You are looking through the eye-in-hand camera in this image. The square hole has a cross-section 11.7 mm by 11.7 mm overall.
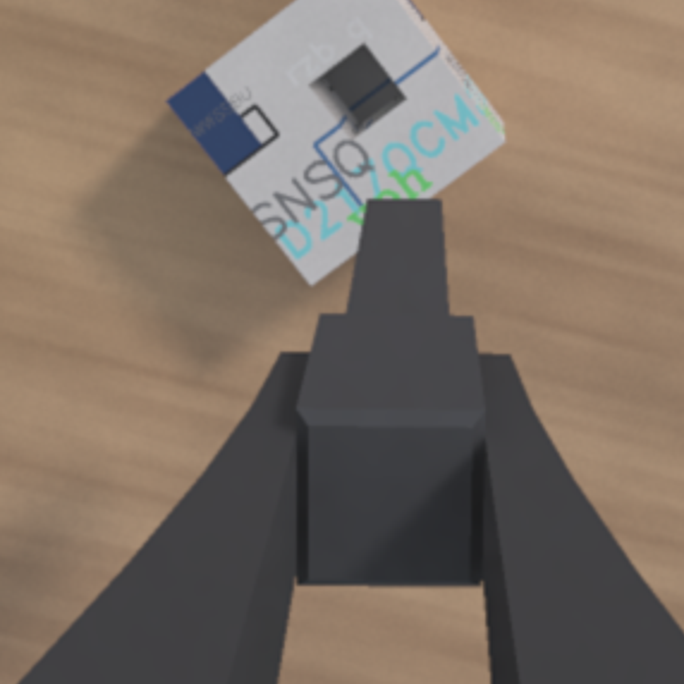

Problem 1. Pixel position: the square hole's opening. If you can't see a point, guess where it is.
(357, 91)
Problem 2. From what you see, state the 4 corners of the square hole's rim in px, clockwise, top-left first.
(308, 85), (364, 42), (407, 98), (351, 141)
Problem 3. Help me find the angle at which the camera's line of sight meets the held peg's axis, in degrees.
13.6
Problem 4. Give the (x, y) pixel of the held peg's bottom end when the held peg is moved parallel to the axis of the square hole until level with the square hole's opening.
(416, 178)
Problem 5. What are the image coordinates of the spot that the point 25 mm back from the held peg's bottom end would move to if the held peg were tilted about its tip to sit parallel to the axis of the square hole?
(393, 283)
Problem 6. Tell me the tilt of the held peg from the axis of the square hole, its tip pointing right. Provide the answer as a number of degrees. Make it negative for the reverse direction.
-2.1
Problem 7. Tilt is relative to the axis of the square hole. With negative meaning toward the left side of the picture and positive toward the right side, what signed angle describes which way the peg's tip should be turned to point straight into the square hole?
+2.1°
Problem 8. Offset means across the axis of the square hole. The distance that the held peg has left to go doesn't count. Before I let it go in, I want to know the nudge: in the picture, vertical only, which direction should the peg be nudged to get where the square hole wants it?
Up
